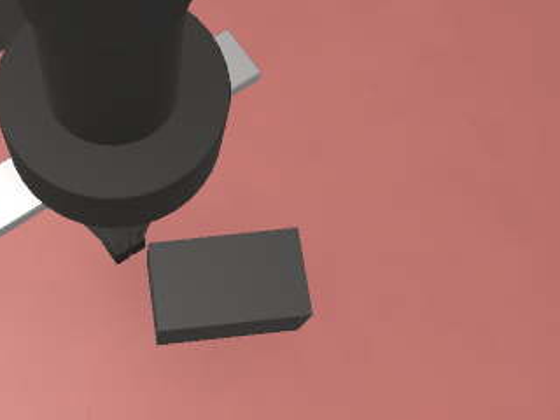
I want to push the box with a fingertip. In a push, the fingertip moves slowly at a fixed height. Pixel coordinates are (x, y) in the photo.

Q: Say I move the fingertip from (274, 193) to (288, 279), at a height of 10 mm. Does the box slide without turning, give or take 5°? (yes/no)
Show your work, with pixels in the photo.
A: In the photo, it goes mostly down.
The center of mass is at (225, 287). Projected to the push's height, it's at (223, 291).
The push's line passes right of the center of mass.
Pushing down, right of the center of mass, turns it clockwise.
Answer: no
